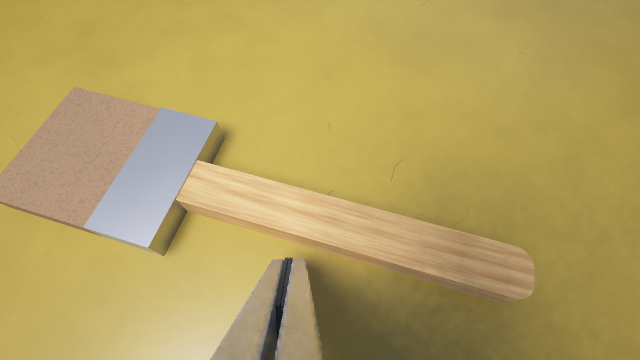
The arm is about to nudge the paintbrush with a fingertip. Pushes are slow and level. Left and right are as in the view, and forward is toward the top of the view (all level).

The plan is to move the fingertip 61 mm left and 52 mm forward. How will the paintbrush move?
It slides along with almost no turn.

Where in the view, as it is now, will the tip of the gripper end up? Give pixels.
[150, 146]
